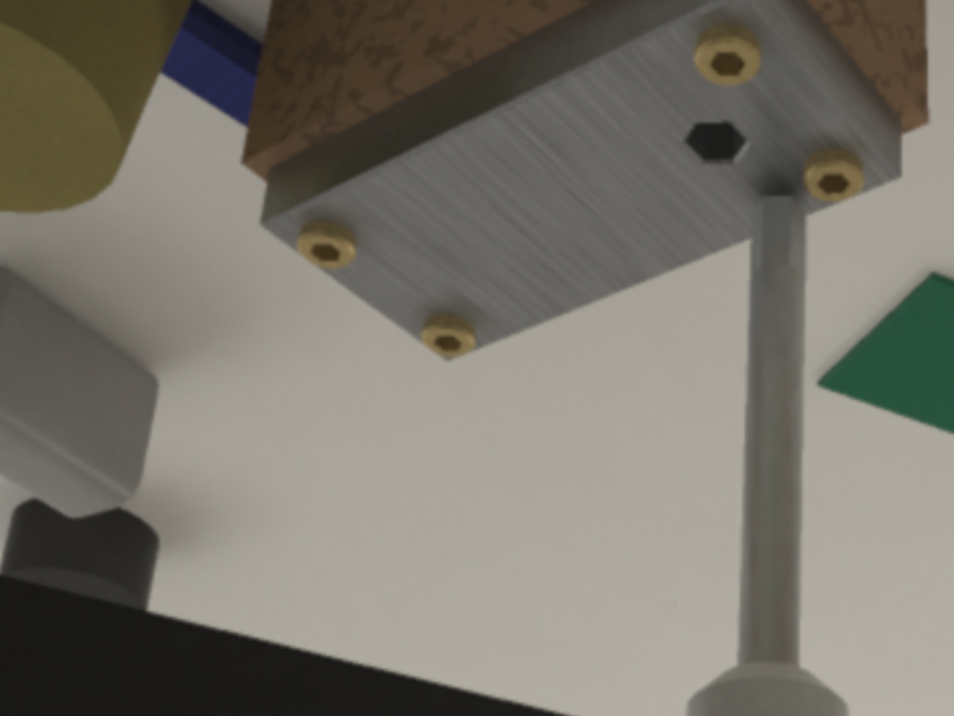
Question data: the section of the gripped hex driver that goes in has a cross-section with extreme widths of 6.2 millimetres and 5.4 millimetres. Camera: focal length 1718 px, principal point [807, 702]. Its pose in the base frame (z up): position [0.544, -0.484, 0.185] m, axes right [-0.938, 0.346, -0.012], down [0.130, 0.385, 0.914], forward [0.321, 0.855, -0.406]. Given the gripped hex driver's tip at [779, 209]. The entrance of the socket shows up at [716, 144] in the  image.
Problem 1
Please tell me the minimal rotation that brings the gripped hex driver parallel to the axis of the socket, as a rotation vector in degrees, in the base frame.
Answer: [0, 0, 0]
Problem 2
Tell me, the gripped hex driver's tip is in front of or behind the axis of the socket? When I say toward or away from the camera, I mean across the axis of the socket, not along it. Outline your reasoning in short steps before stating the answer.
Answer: Tip at [779, 209], socket at [716, 144]
Gap along the axis ≈ 1.2 mm
Pushed straight in, it lands at [779, 200]
Its miss has a component of 53.8 px away from the viewer
Scale that way ≈ 6.22 px/mm
Offset = 53.8 / 6.22 = 8.6 mm
Answer: Behind
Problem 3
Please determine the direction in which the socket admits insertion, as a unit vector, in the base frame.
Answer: [0.00, 0.00, -1.00]
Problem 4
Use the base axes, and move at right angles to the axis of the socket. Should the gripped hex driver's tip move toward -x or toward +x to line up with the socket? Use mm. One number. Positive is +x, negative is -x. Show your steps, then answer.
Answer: Move to the right ≈ -7.2 mm, along [-0.92, 0.40, 0.00]
Move away from the viewer ≈ -8.6 mm, along [0.40, 0.92, 0.00]
x: -7.2 × -0.92 + -8.6 × 0.4 = 3.2 mm
Answer: 3.2
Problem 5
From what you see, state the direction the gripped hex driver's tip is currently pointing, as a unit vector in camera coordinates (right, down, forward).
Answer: [0.01, -0.91, 0.41]
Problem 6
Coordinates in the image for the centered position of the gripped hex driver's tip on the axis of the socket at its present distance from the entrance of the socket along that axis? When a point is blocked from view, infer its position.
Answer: [715, 152]
